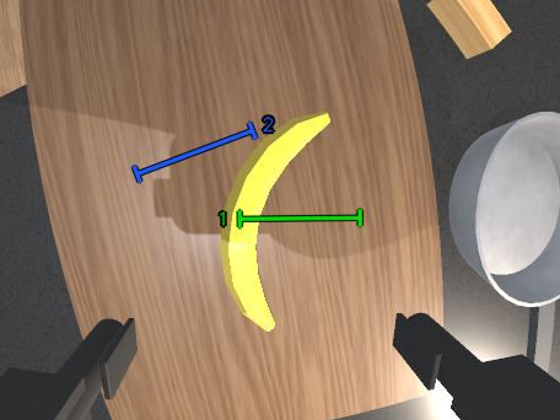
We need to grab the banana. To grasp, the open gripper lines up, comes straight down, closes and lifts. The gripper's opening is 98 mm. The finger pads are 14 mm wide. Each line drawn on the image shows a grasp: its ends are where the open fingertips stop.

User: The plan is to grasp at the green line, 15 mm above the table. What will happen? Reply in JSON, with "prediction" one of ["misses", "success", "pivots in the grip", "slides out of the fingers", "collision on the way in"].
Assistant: {"prediction": "collision on the way in"}
